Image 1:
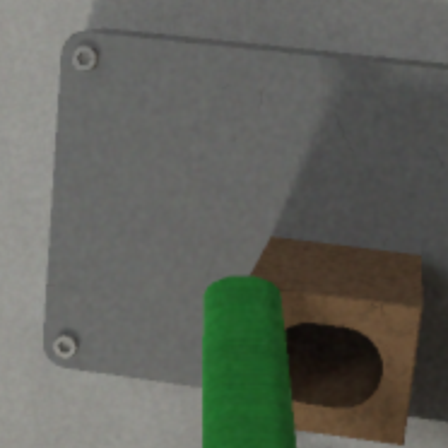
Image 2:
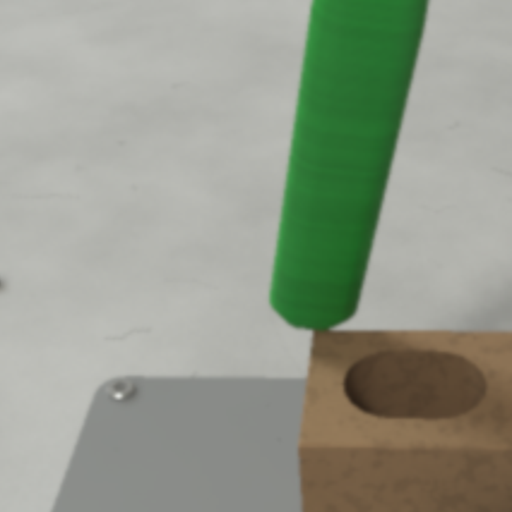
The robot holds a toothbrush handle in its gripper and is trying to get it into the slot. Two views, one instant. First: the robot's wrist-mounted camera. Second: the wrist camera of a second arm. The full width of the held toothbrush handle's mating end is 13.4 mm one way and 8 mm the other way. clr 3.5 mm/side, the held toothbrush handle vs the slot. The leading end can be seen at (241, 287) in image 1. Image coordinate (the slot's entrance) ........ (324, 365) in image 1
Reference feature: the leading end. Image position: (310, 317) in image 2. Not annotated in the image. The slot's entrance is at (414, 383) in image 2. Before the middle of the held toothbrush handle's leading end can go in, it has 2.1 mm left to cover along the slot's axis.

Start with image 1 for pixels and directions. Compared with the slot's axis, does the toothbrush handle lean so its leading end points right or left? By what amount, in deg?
Left, 13°

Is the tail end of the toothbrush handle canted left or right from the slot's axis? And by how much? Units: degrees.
Right, 13°

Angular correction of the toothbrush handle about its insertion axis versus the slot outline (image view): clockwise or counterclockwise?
clockwise

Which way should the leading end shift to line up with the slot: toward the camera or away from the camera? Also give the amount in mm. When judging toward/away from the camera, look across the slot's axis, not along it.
Away, 8.7 mm

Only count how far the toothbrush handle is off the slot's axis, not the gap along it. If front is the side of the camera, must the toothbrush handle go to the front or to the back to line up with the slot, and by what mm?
To the back, 8.7 mm.

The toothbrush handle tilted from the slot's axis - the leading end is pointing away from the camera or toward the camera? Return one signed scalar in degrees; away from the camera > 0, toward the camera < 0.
-12

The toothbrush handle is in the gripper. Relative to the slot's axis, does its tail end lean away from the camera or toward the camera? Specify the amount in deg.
Away, 12°
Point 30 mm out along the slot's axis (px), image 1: (310, 425)
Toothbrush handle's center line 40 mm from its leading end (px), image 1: (248, 422)
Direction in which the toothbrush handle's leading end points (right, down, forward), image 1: [0.00, -0.46, 0.89]
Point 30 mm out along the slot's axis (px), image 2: (416, 203)
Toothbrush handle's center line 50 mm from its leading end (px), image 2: (360, 57)
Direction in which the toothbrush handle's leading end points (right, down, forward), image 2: [-0.17, 0.66, 0.73]
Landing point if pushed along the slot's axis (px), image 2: (311, 328)
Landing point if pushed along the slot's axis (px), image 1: (243, 285)

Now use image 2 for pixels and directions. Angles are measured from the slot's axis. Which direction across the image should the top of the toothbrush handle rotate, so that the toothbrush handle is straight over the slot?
Left

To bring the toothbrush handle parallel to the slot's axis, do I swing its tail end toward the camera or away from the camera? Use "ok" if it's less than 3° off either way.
Away

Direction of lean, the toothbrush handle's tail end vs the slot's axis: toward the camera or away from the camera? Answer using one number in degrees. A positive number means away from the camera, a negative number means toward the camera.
-15
